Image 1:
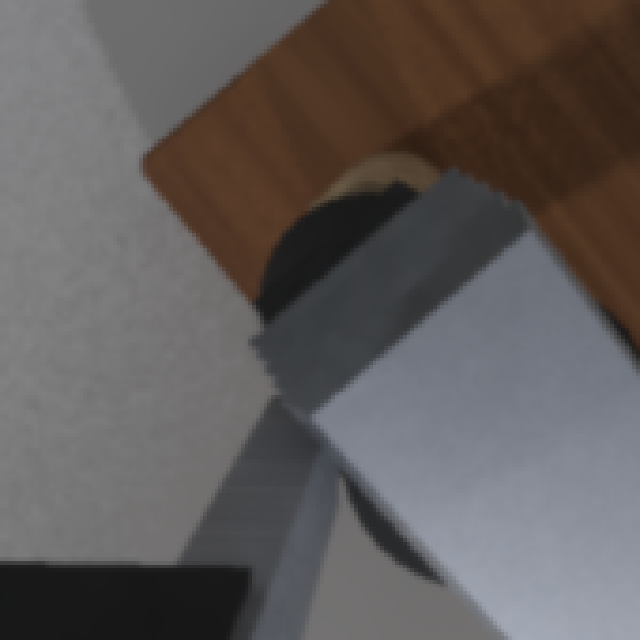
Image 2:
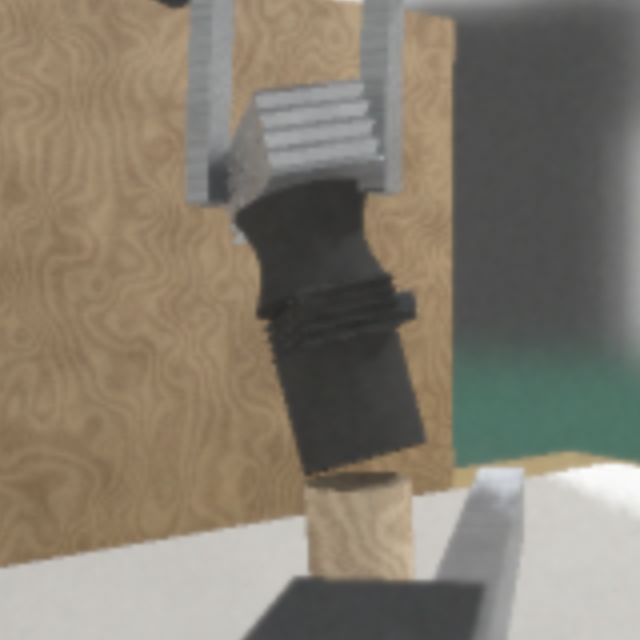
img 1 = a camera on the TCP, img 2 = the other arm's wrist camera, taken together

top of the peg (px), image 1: (373, 269)
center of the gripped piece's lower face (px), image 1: (365, 298)
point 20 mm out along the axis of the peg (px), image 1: (363, 293)
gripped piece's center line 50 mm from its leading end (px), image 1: (492, 427)
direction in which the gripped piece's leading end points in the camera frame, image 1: [-0.27, -0.32, 0.91]
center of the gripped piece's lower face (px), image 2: (366, 459)
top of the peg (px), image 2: (357, 480)
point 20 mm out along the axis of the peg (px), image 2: (354, 377)
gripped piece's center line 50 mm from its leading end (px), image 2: (304, 217)
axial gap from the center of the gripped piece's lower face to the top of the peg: 3.6 mm
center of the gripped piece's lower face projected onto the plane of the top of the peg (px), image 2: (366, 478)
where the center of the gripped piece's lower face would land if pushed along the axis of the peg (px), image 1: (366, 294)
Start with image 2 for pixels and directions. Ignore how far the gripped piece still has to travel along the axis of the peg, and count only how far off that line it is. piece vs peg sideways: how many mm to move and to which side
1.8 mm, left
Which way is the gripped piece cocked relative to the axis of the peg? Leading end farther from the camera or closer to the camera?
closer
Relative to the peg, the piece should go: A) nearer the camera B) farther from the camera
A
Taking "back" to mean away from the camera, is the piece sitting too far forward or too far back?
too far back
